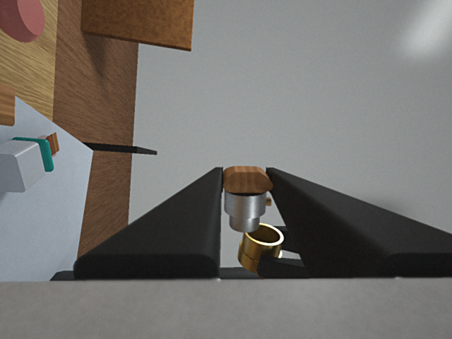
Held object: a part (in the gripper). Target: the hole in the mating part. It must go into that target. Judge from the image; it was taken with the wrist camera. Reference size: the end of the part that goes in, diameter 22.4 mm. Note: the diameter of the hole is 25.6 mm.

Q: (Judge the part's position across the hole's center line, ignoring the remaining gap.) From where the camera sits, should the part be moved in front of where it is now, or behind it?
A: behind
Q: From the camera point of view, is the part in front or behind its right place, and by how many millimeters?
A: In front, 9.0 mm
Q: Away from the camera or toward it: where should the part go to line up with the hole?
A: Away from it
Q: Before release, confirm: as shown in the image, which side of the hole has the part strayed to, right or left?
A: Left
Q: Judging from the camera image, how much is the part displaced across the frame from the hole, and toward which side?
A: 15.3 mm toward the left
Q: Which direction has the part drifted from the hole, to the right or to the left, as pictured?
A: It has drifted to the left.
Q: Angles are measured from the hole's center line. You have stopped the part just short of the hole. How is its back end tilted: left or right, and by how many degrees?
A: Left, 7°
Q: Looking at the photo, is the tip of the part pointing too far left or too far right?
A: It's pointing too far right.
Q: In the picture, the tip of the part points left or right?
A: right
